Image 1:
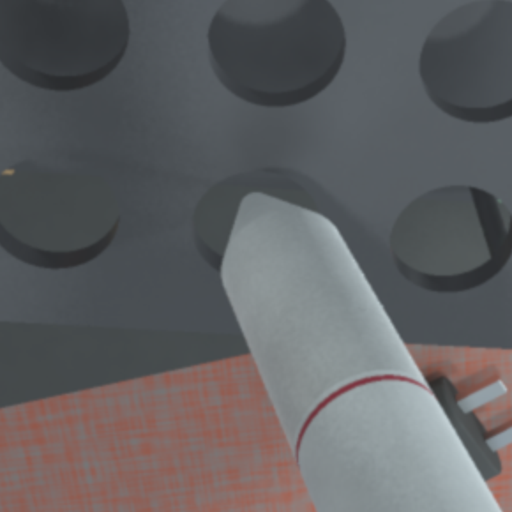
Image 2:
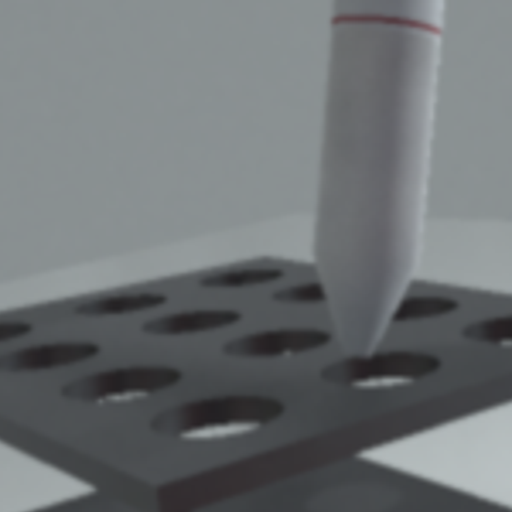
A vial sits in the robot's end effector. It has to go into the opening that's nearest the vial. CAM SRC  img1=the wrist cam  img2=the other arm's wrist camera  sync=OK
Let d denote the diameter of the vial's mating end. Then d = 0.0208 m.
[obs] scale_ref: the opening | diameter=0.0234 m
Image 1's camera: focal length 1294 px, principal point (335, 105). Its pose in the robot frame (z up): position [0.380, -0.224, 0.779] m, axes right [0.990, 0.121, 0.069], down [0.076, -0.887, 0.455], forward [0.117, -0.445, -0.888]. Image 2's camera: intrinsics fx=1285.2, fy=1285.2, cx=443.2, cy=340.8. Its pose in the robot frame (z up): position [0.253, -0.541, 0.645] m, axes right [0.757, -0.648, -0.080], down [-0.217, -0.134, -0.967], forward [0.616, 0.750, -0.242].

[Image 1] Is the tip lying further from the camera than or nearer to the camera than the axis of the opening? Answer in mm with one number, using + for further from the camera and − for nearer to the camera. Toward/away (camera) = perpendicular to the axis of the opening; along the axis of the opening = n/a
-5.9

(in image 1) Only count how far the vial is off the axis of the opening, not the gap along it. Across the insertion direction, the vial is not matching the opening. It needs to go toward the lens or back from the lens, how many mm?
Back from the lens, 5.9 mm.
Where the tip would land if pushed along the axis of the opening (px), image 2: (358, 364)
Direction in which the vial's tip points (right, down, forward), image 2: [-0.09, 0.99, 0.08]
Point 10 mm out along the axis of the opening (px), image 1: (257, 258)
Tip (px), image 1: (254, 205)
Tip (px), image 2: (357, 354)
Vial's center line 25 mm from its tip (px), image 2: (368, 225)
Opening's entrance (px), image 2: (380, 368)

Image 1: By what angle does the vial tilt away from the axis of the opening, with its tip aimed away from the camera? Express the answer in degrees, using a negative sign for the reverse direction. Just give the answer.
-0.7
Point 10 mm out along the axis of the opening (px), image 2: (375, 317)
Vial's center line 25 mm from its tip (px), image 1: (293, 284)
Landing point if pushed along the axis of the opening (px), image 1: (254, 199)
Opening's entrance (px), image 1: (256, 227)

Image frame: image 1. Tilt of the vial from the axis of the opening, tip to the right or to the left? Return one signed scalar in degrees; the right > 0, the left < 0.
-13.8

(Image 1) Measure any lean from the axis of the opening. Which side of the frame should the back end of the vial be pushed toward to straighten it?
Left

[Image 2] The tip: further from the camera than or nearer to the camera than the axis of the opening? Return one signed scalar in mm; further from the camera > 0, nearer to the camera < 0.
4.2

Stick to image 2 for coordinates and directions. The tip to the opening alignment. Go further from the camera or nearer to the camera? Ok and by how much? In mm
Nearer, 4.2 mm
